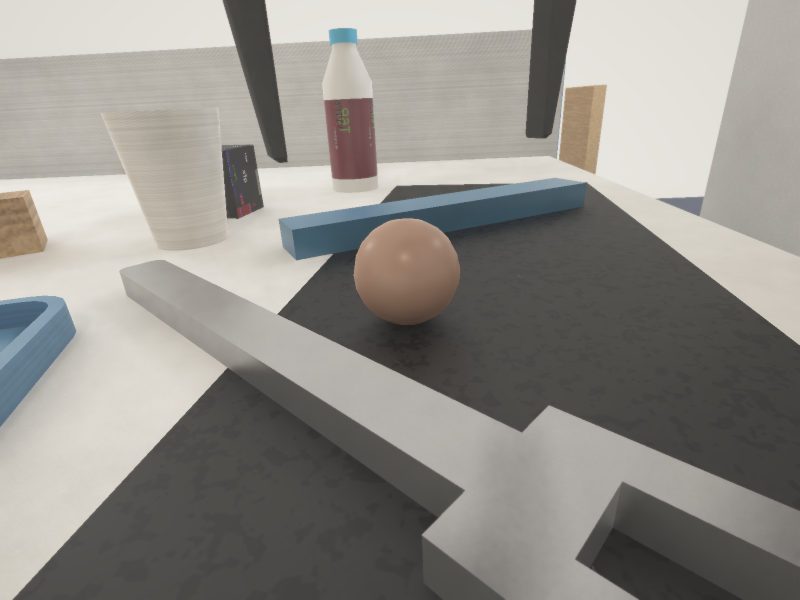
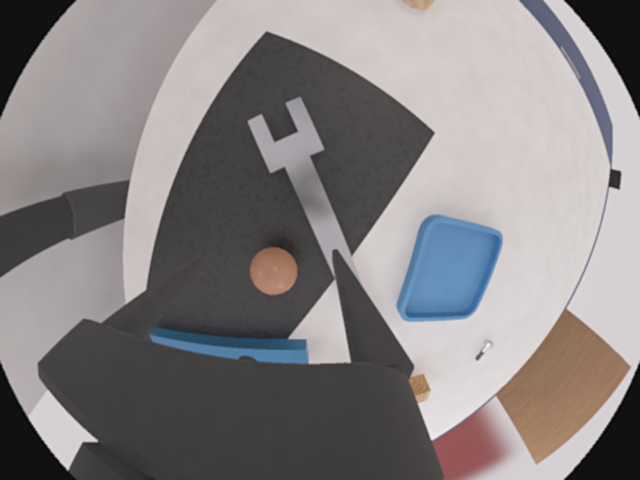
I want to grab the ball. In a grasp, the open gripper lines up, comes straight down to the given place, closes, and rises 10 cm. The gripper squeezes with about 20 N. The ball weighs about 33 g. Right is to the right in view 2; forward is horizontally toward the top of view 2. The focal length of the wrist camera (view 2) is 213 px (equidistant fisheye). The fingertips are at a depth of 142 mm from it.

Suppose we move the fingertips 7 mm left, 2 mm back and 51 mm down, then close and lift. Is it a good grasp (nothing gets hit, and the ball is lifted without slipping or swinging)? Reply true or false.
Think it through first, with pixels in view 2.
Open fingertips: [228, 237] and [320, 236]
Their height above the table: 29 mm
Way in: clear.
Between the pads: nothing. They close 9 mm to the side of it.
Answer: false

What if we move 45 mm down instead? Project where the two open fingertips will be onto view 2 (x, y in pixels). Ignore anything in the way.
[233, 237] and [328, 236]

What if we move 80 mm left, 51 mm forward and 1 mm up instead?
[128, 196] and [211, 183]

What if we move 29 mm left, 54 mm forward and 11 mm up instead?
[161, 187] and [283, 174]

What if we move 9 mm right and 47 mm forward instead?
[214, 189] and [347, 184]
